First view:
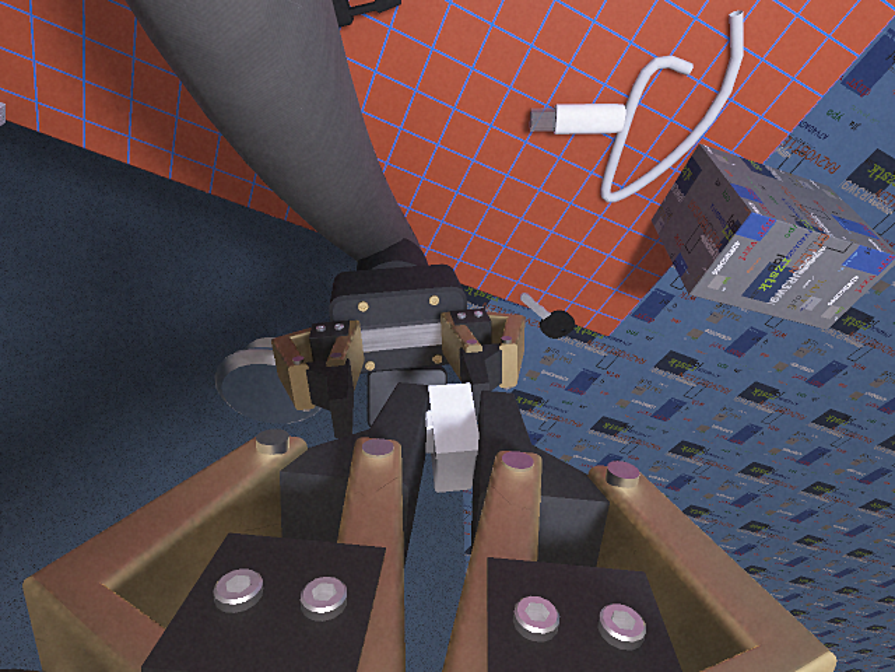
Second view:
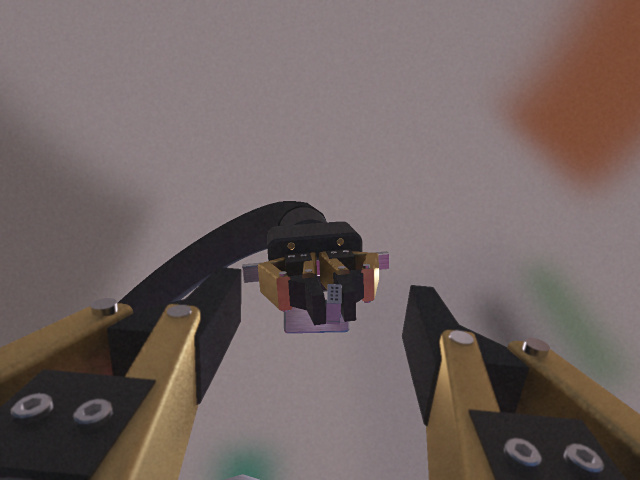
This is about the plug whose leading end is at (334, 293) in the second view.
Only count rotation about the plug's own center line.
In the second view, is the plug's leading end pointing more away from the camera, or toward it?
toward

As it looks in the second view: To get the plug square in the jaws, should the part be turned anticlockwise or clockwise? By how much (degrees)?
12 degrees anticlockwise

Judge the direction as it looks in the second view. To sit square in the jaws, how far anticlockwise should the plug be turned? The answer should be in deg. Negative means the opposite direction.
12

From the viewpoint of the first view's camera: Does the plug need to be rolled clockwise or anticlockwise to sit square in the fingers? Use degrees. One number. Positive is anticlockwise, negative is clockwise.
-12

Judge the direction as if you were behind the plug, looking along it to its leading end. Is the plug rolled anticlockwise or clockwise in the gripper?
anticlockwise
